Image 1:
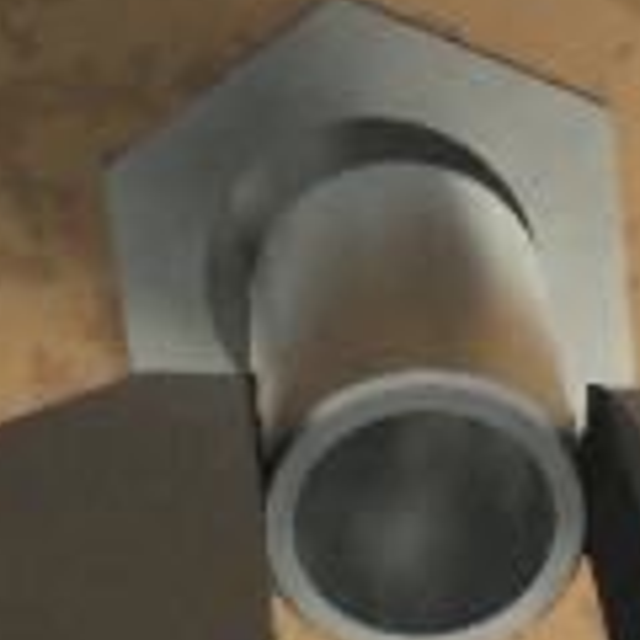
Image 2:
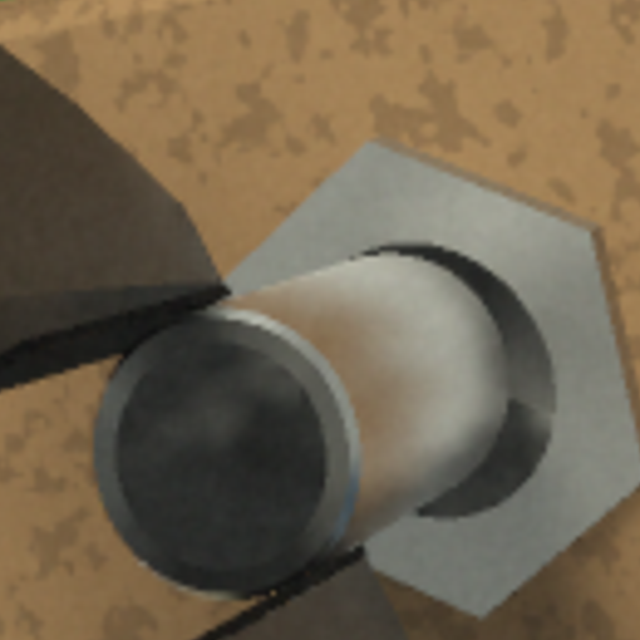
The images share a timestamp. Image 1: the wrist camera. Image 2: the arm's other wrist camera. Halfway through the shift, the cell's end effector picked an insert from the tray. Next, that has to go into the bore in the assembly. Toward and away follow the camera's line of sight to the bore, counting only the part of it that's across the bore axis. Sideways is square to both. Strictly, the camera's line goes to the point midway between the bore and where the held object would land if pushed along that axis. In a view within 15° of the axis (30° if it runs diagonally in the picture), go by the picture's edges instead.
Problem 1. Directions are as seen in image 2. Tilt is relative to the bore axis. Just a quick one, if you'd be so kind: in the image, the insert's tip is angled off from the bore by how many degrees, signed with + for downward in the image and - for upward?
+4°
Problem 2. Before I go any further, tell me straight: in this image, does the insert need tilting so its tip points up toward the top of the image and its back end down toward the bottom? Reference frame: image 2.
Yes
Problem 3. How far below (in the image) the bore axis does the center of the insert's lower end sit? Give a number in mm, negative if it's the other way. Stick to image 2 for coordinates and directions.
-1
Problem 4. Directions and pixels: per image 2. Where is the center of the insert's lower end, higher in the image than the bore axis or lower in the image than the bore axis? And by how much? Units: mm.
higher, 1 mm
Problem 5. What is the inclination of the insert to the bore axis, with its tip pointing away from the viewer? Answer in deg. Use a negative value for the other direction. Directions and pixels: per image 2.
10
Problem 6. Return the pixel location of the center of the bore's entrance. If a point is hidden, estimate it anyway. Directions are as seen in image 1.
(371, 281)
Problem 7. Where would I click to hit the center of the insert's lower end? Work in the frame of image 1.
(395, 296)
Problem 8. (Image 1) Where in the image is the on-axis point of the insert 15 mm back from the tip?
(414, 447)
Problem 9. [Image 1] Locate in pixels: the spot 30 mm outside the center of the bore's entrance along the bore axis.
(360, 486)
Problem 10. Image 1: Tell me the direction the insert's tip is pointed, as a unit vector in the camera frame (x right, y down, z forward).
[0.01, -0.48, 0.88]
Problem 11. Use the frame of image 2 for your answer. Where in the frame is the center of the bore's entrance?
(425, 381)
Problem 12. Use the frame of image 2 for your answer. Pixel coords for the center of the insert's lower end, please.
(390, 378)
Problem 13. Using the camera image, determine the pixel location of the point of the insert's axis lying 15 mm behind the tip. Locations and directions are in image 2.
(279, 429)
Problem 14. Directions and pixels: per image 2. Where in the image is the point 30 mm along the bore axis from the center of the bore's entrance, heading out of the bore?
(122, 585)
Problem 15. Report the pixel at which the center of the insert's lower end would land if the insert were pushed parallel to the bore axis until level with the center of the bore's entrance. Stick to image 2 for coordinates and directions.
(413, 363)
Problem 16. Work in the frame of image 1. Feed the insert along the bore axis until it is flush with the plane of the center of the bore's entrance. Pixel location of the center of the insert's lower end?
(396, 281)
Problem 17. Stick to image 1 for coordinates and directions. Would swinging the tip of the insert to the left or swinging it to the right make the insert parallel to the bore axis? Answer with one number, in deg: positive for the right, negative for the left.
4
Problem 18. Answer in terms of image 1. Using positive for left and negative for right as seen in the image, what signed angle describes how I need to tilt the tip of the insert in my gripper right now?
-4°
